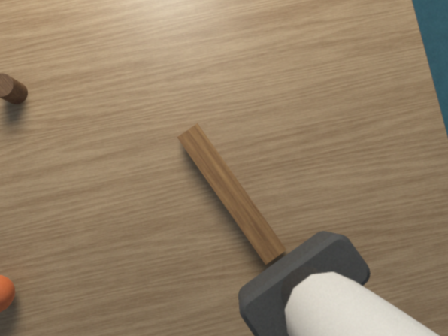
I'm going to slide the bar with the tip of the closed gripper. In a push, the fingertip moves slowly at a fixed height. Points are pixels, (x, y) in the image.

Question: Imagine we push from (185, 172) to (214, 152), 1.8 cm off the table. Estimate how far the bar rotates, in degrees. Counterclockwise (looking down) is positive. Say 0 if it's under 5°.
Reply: -18
